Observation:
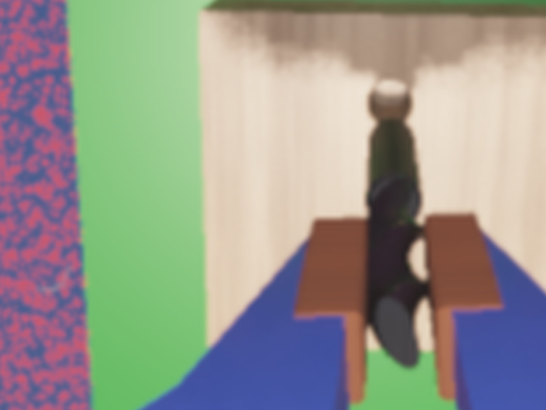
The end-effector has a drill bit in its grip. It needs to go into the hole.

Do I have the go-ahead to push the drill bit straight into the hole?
Yes. It's lined up and straight, so guide it straight in.
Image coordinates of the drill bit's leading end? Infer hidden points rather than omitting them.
(391, 140)
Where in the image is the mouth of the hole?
(389, 103)
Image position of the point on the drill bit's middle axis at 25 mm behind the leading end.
(393, 180)
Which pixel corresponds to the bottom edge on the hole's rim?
(390, 126)
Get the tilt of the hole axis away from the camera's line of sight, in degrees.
11
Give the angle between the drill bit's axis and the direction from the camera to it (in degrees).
13
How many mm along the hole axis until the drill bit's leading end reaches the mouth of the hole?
Hard to tell from nearly end-on: probably 25 to 48 mm. A side view would help.
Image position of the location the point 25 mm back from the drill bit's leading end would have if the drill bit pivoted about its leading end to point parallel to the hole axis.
(393, 179)
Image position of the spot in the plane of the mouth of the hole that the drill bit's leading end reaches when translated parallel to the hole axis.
(390, 104)
